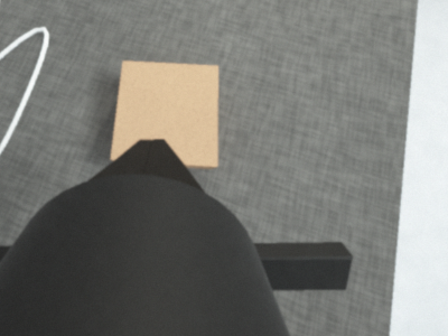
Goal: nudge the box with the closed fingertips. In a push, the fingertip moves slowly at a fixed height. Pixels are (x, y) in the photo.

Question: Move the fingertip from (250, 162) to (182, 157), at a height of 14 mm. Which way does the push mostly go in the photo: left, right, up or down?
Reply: left

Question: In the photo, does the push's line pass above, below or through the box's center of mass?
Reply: Below it

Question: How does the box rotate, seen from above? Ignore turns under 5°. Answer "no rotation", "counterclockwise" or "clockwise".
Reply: clockwise
